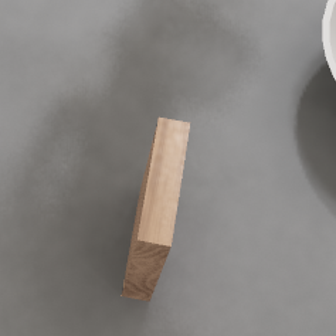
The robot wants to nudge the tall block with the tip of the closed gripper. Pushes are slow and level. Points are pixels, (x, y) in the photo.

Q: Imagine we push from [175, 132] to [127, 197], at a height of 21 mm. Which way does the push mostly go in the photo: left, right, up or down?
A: down

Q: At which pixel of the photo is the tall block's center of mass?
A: [153, 214]

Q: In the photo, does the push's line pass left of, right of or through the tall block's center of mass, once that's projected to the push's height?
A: Left of it

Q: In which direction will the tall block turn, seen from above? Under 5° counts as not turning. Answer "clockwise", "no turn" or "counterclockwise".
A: counterclockwise
